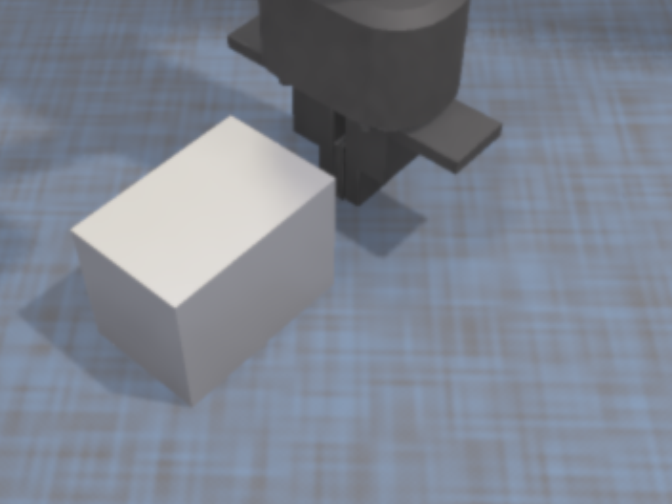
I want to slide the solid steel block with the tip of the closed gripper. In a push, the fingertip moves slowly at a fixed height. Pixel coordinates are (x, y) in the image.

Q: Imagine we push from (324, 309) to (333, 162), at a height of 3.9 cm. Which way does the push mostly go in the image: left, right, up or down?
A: up

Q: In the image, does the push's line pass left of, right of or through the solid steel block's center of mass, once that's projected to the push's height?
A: Right of it

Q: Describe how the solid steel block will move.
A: It slides, and turns counterclockwise by about 25° (seen from above).
